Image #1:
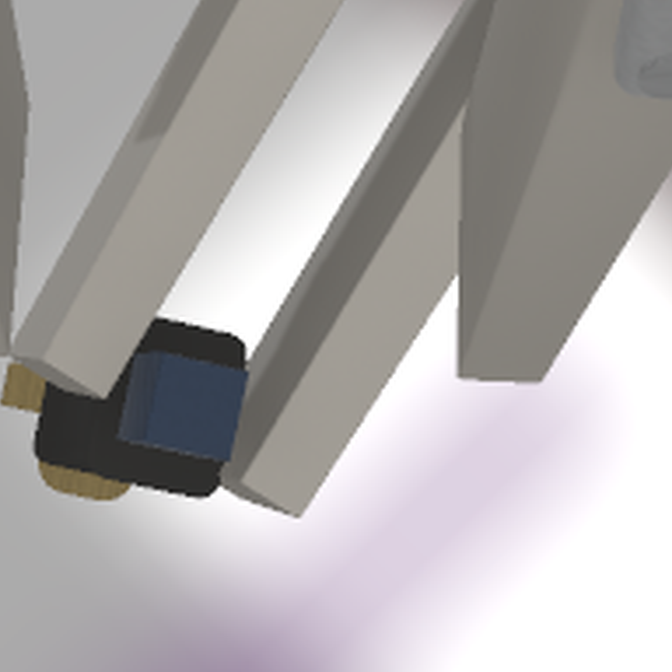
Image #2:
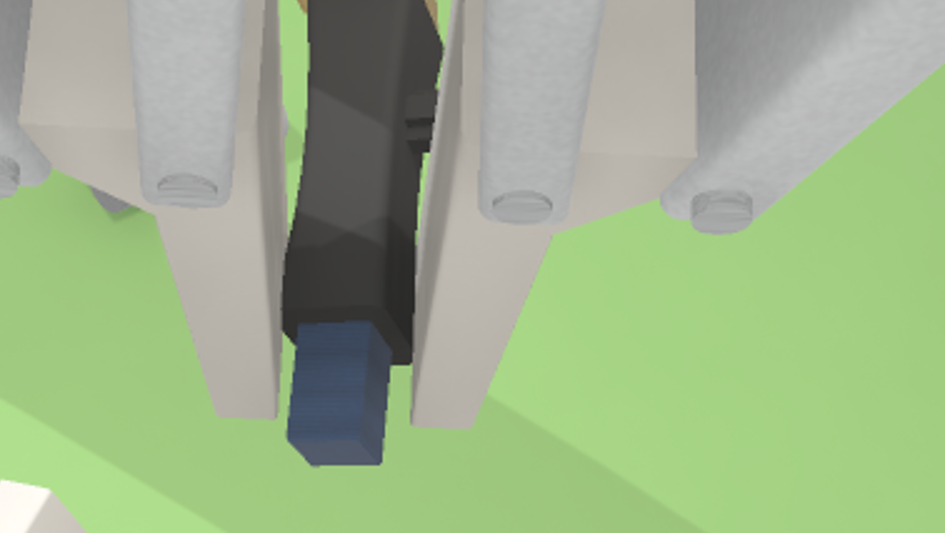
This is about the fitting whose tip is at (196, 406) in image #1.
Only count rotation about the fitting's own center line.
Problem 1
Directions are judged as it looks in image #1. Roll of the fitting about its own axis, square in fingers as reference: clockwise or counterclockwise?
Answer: counterclockwise
